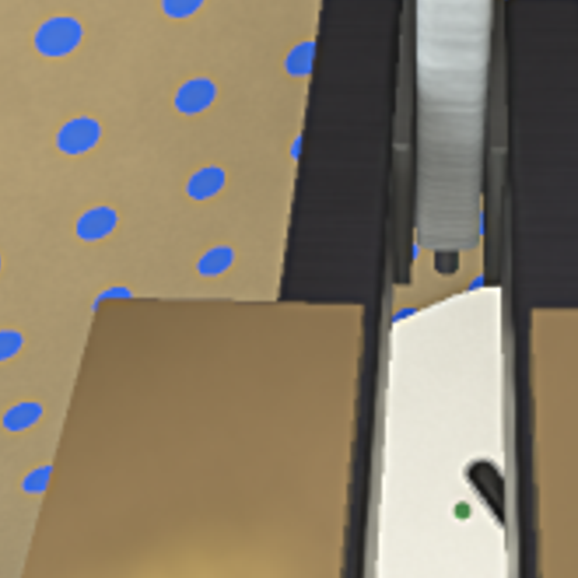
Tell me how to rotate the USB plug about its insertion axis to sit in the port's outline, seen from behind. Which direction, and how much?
Counterclockwise, 32 degrees
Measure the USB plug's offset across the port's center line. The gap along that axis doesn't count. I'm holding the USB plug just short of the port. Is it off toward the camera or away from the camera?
It's off away from the camera.
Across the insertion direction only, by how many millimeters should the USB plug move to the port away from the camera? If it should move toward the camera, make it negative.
-10.0 mm
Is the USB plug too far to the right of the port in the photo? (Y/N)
N
